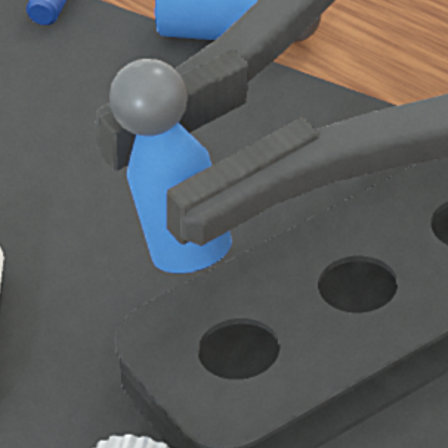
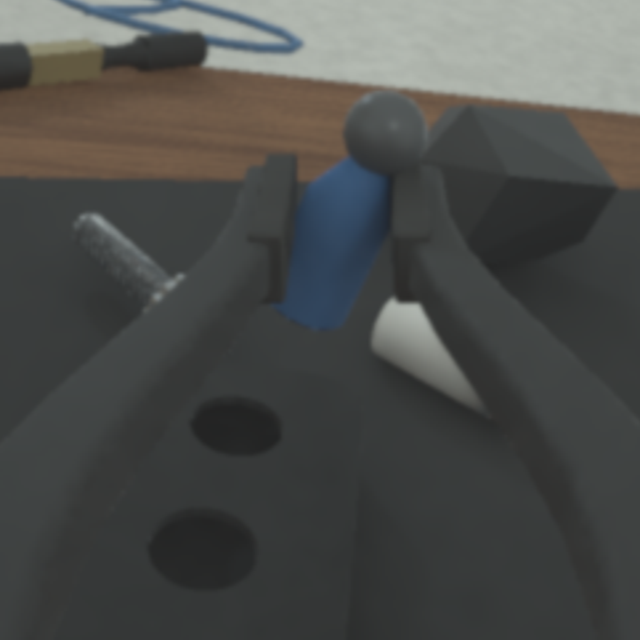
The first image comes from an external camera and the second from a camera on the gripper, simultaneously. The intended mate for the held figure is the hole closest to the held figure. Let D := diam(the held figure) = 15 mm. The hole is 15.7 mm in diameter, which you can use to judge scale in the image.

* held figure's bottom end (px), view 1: x=192, y=251
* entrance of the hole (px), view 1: x=238, y=348
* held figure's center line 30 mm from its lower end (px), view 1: x=151, y=110
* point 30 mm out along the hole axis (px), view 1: x=226, y=235
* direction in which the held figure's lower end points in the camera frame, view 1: [0.22, 0.84, 0.49]
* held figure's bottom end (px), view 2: x=303, y=302
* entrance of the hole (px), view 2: x=237, y=425
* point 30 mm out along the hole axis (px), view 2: x=264, y=263
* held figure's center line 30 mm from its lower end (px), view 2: x=378, y=146
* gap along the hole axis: 22 mm
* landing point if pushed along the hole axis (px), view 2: x=281, y=420
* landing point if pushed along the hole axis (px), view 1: x=203, y=334
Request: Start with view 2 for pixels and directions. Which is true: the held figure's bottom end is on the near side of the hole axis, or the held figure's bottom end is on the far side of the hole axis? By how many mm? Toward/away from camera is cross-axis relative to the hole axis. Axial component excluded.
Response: far side, 3 mm
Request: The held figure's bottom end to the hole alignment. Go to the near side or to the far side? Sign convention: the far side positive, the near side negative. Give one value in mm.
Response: -3
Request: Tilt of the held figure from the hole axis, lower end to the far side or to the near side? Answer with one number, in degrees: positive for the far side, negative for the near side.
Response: -0.5
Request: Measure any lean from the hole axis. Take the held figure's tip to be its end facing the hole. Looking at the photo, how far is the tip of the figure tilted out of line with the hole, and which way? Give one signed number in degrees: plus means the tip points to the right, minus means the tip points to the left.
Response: -14.5°
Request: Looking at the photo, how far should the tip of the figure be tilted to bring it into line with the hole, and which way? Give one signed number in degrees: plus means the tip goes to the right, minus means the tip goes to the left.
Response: 14.5°
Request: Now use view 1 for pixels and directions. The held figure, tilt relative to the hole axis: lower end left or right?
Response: right
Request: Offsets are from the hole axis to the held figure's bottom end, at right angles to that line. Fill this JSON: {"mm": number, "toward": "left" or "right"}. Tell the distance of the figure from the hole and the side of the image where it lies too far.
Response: {"mm": 6, "toward": "left"}
